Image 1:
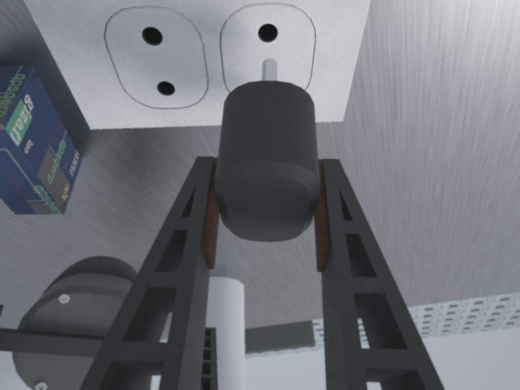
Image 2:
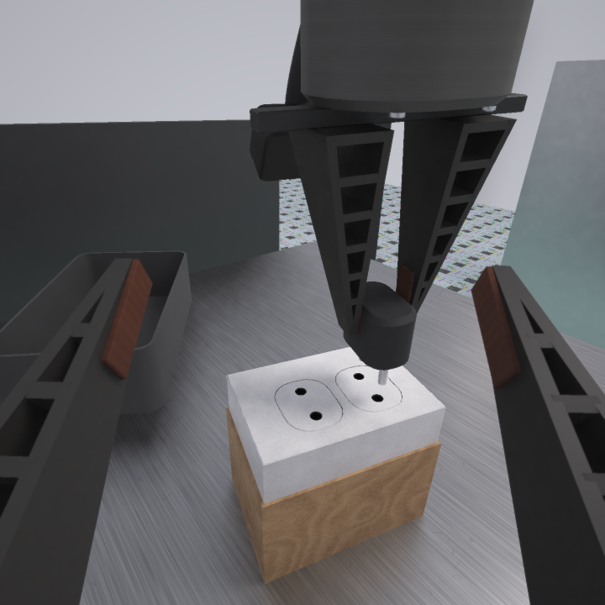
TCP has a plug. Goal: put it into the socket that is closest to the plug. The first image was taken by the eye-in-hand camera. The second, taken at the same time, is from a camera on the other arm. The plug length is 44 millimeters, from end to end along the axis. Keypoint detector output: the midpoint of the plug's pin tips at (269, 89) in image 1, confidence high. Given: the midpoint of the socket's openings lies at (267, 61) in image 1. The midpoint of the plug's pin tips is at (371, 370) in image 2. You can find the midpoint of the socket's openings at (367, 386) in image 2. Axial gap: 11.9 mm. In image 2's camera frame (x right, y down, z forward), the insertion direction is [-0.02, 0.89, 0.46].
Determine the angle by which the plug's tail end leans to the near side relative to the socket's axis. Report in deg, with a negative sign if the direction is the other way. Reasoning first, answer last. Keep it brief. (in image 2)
Leading end at (371, 370)
30 mm back along its center line: (377, 323)
If it were straight, that would be at (378, 320)
The difference has a component of 3.0 px to the near side
At about 1.03 px/mm, that's 3.0 / 1.03 = 2.9 mm
Its tail end leans asin(2.9 / 30) = 6° that way, so its leading end points to the far side
=> 6
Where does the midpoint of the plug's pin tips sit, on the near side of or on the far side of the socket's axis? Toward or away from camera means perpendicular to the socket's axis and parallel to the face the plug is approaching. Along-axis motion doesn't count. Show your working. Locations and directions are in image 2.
Image 2: leading end at (371, 370), socket at (367, 386)
Image 1: leading end at (269, 89), socket at (267, 61)
Let g be the gap along the axis, d the offset away from image 2's camera, and s the offset to the right in image 2
s ≈ 1.0 mm
In image 2 it looks 8.3 mm out along the axis: 0.78 g + 0.62 d = 8.3
In image 1 it looks 8.1 mm out along the axis: 0.56 g - 0.63 d + 0.54 s = 8.1
Solving: g = 11.8 mm, d = -1.5 mm
=> Near side
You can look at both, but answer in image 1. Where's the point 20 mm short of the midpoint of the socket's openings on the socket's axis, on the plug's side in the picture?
(271, 102)
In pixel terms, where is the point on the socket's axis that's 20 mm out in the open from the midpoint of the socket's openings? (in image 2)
(371, 355)
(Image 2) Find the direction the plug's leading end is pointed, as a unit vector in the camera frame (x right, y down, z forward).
[0.01, 0.84, 0.54]
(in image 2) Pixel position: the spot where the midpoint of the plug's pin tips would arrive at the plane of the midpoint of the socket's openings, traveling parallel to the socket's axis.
(369, 388)
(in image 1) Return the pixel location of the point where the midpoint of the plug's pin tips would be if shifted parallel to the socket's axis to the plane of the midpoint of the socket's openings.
(267, 66)
